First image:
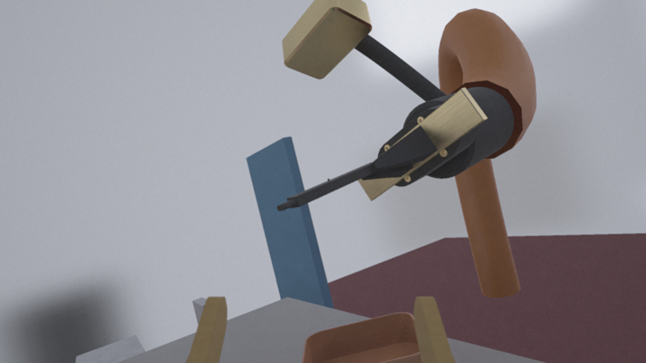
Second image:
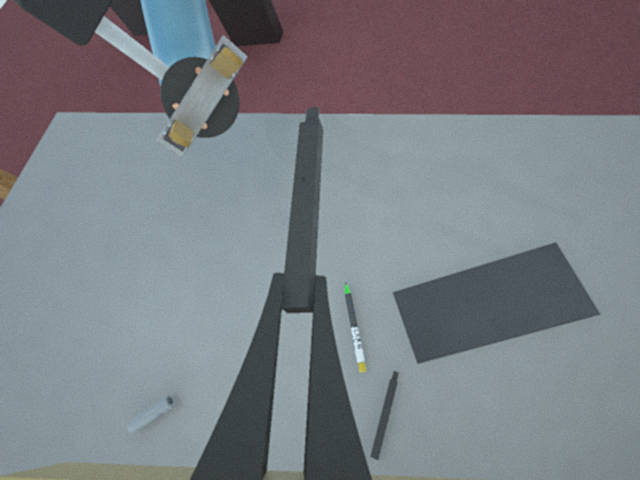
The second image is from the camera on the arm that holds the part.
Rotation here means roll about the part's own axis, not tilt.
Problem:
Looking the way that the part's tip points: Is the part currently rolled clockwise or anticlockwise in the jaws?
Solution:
anticlockwise

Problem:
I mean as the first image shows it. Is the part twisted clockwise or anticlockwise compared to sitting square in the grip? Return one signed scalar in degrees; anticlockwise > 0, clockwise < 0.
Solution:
-21
